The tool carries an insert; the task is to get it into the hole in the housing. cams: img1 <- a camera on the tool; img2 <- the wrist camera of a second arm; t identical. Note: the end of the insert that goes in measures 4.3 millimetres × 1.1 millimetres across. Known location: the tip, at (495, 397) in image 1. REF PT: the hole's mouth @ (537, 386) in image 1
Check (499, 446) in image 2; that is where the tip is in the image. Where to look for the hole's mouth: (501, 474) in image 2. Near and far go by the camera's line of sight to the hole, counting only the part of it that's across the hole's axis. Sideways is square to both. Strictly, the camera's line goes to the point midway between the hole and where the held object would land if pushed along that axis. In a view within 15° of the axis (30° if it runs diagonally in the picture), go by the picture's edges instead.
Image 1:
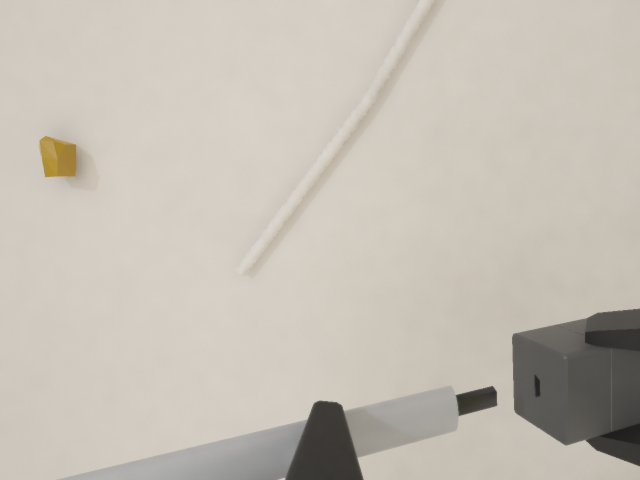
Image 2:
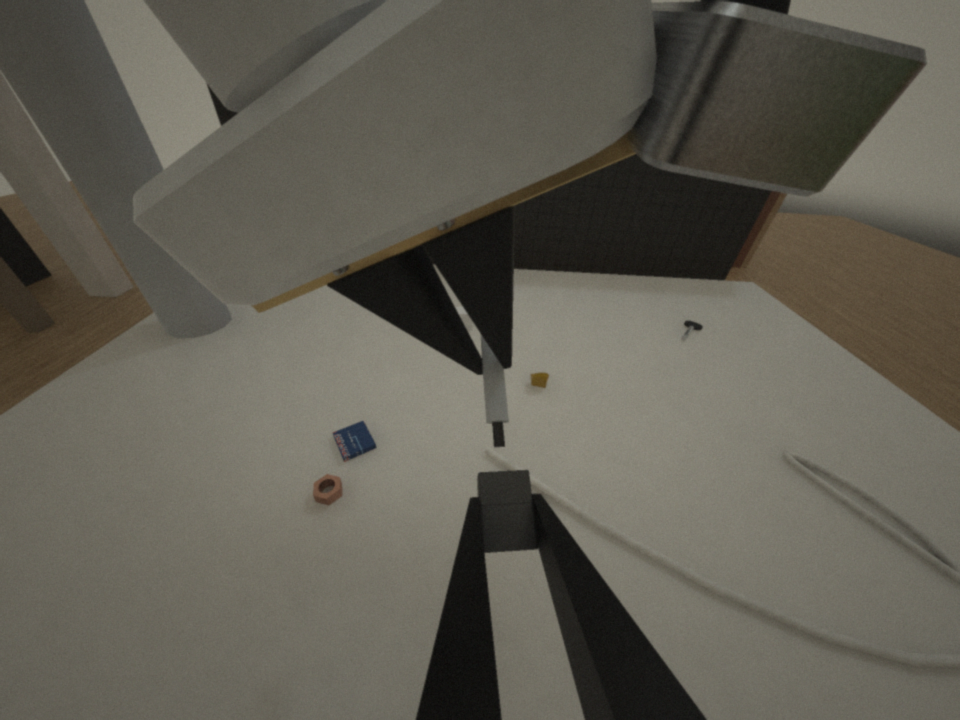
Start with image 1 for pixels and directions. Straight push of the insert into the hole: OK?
Yes. It's lined up and straight, so slide it straight in.
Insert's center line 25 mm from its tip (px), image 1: (373, 428)
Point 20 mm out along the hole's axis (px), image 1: (447, 409)
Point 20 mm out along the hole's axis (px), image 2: (497, 419)
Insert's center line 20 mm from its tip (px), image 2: (495, 396)
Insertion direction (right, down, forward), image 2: [0.06, 0.89, -0.45]
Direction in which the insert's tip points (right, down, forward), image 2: [0.06, 0.89, -0.44]
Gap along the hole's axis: 9.6 mm
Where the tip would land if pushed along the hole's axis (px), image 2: (501, 474)
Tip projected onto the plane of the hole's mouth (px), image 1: (537, 386)
